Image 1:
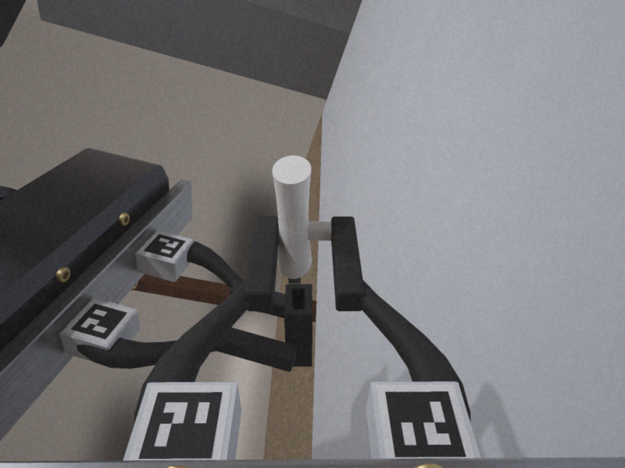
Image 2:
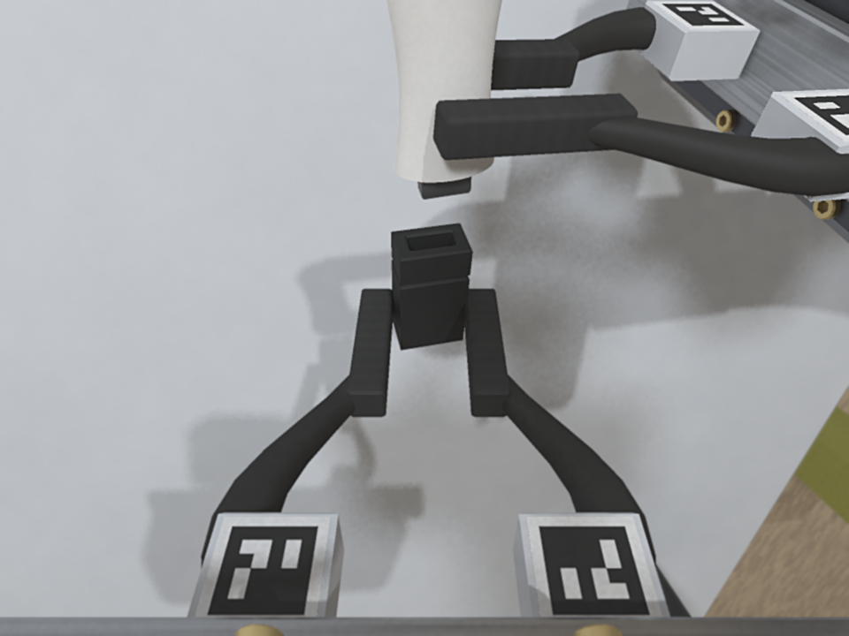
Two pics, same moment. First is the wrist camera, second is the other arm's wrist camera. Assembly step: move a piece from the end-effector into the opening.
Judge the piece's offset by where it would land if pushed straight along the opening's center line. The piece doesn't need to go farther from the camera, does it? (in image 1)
Yes, it does.
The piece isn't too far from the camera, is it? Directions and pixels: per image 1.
No, it isn't.
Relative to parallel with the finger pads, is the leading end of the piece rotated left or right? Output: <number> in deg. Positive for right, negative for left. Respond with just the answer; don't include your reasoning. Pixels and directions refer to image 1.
1
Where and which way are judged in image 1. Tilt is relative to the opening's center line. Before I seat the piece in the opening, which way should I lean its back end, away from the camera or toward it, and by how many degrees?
Toward the camera, by 3 degrees.
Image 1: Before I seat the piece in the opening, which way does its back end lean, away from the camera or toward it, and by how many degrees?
Away from the camera, by 3 degrees.
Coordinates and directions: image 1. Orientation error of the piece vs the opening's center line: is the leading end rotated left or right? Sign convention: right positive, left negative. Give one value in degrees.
0
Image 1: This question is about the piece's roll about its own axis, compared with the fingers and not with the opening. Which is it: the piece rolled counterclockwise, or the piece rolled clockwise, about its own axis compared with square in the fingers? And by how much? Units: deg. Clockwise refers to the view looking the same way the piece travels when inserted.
1 deg clockwise
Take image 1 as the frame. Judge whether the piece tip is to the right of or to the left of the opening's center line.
left
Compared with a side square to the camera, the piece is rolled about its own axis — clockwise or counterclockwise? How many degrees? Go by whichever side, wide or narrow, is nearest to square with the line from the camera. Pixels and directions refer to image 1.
3 deg clockwise
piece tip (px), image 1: [295, 274]
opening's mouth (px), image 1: [298, 298]
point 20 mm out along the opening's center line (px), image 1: [297, 251]
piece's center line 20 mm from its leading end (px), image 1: [293, 220]
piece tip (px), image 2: [444, 190]
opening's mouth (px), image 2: [431, 240]
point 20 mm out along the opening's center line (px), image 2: [435, 149]
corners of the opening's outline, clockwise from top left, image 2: [405, 236], [451, 230], [457, 243], [410, 250]
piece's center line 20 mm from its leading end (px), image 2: [444, 84]
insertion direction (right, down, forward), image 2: [-0.03, 0.69, 0.73]
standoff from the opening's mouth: 12.0 mm
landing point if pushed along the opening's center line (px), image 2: [441, 241]
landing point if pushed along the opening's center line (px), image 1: [295, 302]
